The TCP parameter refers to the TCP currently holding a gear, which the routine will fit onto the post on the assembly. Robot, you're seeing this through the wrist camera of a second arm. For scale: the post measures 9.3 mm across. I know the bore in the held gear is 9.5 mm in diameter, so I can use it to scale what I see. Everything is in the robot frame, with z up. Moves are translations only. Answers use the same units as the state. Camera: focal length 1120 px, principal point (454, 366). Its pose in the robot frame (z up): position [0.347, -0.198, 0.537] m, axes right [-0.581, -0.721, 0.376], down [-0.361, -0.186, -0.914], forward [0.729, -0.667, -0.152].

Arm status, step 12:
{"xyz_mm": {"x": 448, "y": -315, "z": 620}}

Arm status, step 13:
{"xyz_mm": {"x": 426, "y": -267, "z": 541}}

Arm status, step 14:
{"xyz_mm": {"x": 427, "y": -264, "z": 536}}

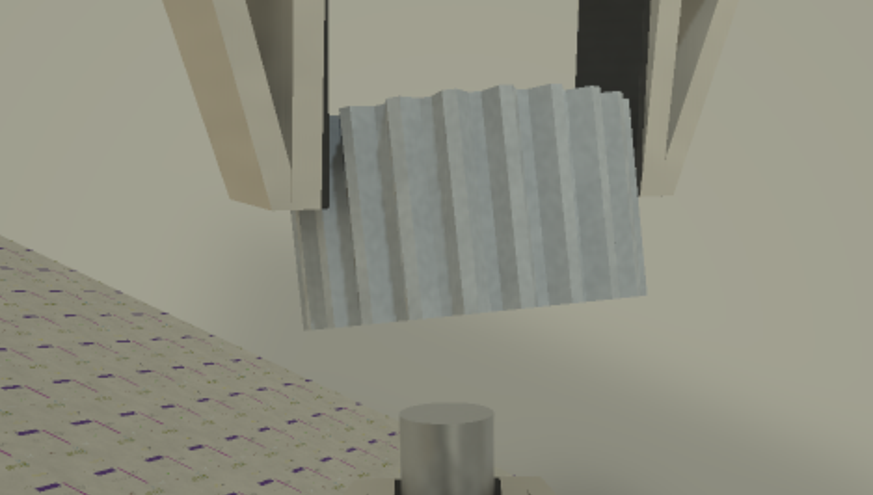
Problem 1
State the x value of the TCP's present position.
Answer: 427
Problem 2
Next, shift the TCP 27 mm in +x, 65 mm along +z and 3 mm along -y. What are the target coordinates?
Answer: {"x": 454, "y": -267, "z": 601}
